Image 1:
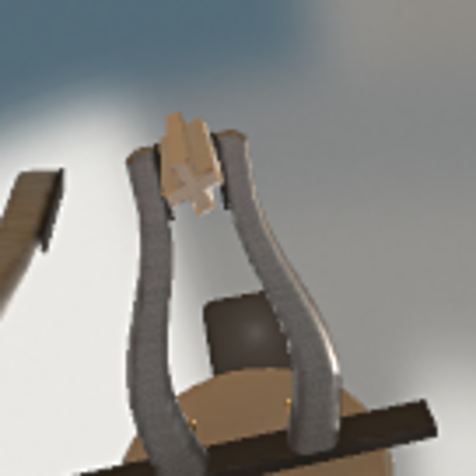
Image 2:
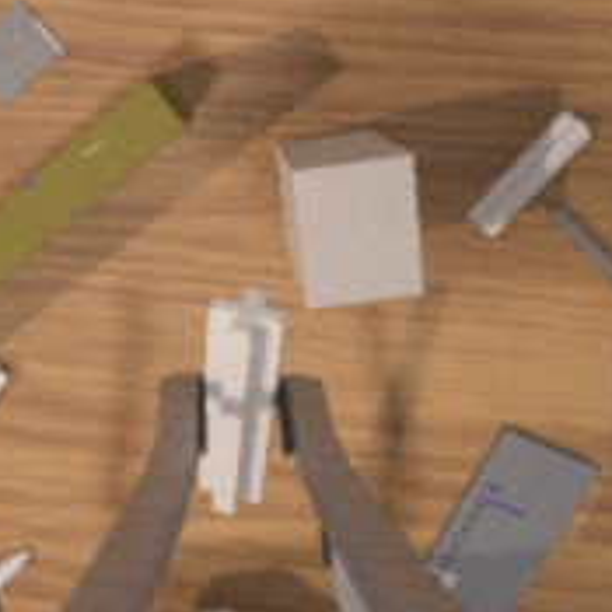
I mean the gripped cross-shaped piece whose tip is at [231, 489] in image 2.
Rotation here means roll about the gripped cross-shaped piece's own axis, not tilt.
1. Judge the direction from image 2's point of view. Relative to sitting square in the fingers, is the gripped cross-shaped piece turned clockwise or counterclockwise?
clockwise
